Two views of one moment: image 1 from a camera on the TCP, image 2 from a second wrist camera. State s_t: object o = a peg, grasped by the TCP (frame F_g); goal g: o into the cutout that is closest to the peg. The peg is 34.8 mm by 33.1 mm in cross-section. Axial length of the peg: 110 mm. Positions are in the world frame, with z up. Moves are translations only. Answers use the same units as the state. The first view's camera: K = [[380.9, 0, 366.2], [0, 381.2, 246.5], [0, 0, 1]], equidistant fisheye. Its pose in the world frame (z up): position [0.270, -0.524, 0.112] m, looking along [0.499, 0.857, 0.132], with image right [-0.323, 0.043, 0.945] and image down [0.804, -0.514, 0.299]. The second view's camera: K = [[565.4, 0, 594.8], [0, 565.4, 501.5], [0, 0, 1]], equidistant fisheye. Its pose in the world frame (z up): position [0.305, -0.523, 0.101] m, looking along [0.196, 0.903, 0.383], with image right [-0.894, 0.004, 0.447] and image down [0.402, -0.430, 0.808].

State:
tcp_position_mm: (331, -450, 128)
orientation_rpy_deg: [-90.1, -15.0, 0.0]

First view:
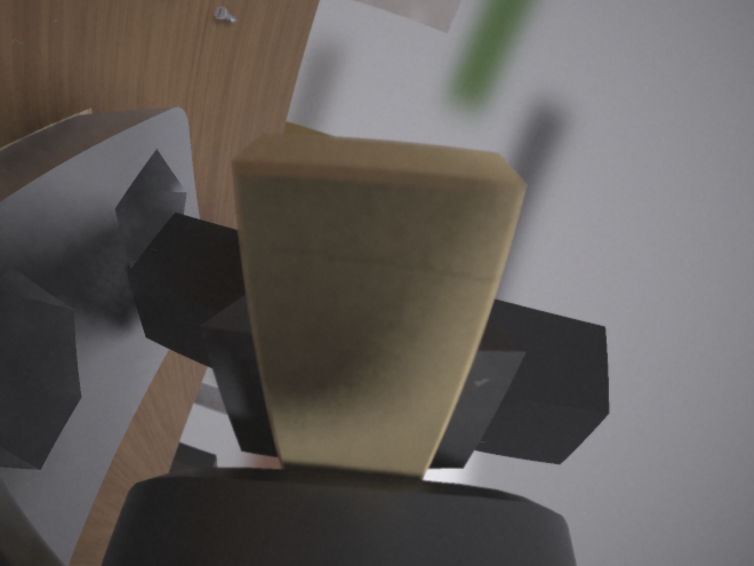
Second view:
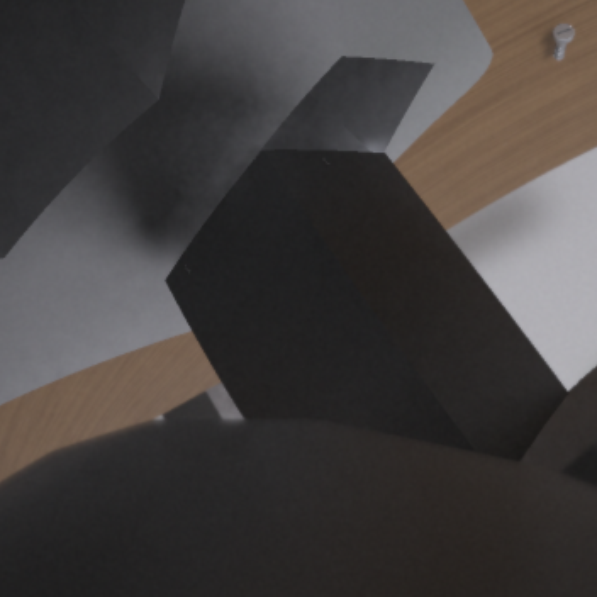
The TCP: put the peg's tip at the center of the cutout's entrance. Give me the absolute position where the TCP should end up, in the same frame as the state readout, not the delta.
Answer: (321, -441, 118)
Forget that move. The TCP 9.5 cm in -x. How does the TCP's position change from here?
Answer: (-95, 0, 0)
